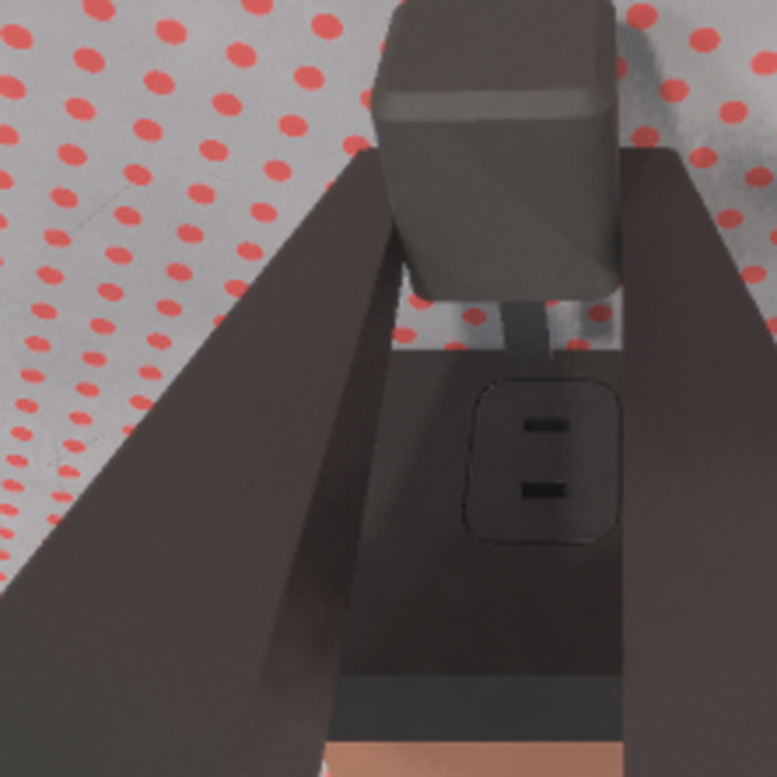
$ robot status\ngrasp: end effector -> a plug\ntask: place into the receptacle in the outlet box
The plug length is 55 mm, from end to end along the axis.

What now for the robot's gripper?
Tilt the plug's tail end 2 degrees farther from the camera, pivoting on its tip. Shift the plug 0.0016 m closer to the camera. Then push it straight in.
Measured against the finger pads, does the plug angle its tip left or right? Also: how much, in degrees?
2 degrees right
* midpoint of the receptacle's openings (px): (544, 455)
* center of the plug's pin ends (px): (532, 327)
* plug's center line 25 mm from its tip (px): (518, 212)
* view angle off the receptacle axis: 34 degrees
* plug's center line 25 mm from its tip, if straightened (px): (523, 207)
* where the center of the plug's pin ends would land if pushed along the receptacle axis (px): (541, 447)
